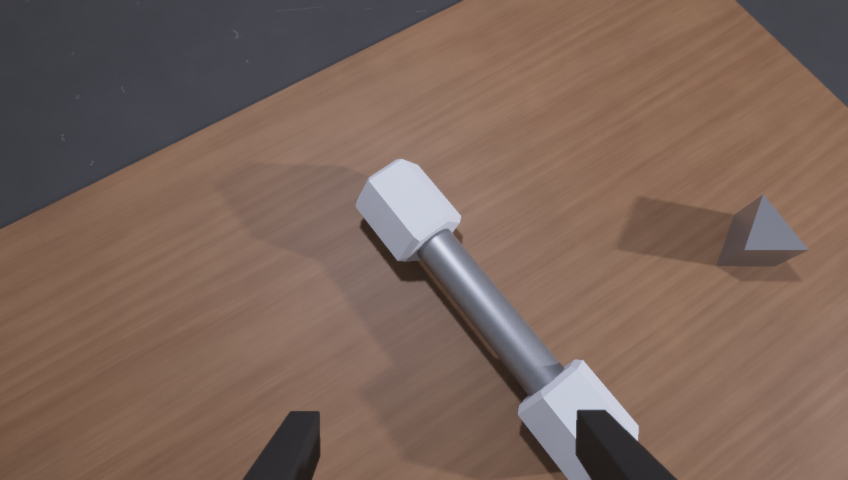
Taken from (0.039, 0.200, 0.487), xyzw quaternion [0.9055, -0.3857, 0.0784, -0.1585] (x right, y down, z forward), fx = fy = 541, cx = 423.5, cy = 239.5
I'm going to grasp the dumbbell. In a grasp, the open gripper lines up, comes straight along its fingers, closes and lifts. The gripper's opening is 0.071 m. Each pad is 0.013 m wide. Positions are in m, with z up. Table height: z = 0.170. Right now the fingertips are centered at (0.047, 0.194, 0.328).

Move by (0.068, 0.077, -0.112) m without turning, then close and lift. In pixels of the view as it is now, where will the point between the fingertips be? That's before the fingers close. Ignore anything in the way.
(417, 233)

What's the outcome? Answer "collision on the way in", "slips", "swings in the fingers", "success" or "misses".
misses

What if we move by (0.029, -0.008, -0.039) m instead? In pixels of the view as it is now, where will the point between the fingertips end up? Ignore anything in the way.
(513, 388)

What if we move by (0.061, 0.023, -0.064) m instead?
(496, 286)

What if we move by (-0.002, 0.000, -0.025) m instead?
(439, 439)

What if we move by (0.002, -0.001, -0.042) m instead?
(447, 433)

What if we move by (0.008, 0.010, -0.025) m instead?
(437, 393)

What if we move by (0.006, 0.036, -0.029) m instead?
(379, 344)

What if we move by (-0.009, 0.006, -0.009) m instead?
(410, 443)

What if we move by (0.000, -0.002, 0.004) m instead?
(454, 436)
